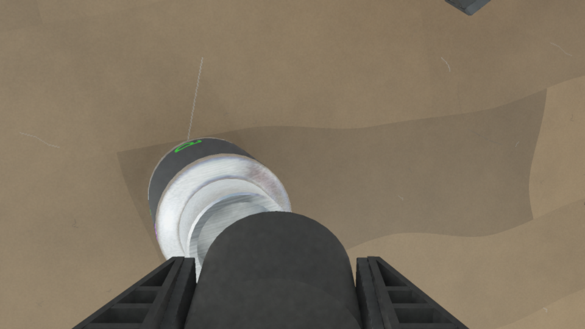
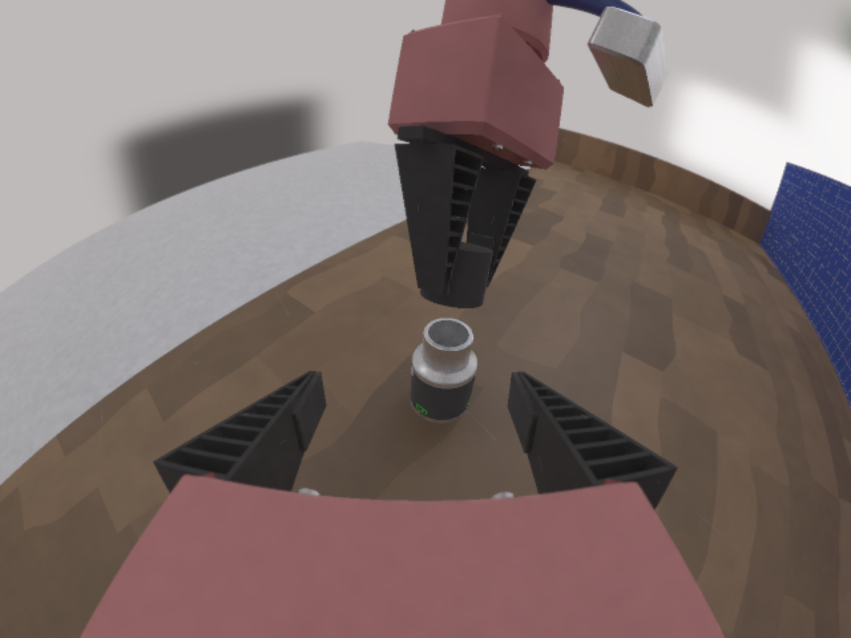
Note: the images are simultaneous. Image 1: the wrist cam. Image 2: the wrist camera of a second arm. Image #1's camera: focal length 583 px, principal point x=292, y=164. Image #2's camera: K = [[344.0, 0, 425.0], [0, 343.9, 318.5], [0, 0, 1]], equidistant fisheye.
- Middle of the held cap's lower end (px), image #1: x=277, y=279
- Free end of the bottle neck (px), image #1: x=242, y=246
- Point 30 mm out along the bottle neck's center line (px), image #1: x=270, y=287
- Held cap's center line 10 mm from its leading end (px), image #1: x=275, y=303
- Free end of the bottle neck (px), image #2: x=448, y=332
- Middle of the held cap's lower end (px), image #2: x=451, y=297
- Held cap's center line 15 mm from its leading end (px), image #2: x=456, y=271
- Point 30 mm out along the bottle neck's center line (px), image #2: x=454, y=291
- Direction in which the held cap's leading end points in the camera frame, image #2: [-0.14, 0.93, 0.34]
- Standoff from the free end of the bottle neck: 27.1 mm
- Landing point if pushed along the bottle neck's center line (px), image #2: x=446, y=335
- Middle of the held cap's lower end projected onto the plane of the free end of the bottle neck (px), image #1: x=250, y=243

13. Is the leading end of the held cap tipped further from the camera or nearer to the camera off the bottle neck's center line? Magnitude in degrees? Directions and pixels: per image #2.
19° nearer

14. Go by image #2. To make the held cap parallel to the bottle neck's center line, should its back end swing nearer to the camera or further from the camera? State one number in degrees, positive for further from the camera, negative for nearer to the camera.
-19

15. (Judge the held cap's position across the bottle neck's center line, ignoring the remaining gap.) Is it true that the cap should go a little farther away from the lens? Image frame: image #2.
Yes

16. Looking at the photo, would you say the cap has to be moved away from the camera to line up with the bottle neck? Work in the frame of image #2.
Yes

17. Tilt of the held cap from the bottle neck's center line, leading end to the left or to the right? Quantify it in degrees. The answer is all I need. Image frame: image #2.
3° left

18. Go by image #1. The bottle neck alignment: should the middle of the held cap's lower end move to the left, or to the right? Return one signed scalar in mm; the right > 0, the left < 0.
-2.3

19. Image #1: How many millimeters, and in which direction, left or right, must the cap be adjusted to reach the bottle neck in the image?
2.3 mm, left

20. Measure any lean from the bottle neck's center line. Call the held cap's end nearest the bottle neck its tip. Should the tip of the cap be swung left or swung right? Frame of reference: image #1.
It should be swung left.

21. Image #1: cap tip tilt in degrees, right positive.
17

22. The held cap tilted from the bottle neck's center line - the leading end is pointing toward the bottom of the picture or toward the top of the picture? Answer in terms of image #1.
Up

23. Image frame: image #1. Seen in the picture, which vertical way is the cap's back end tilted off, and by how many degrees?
Down, 8°
